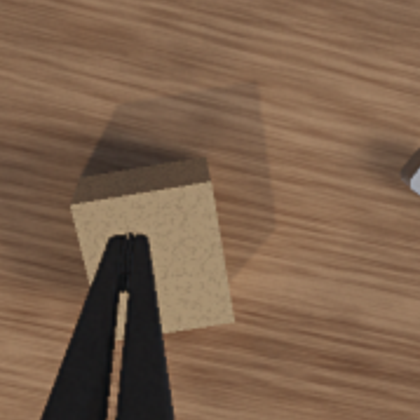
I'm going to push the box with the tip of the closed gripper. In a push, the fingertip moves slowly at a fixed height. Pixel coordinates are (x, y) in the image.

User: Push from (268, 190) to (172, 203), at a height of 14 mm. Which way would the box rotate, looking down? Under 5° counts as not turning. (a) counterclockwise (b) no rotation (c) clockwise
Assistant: a
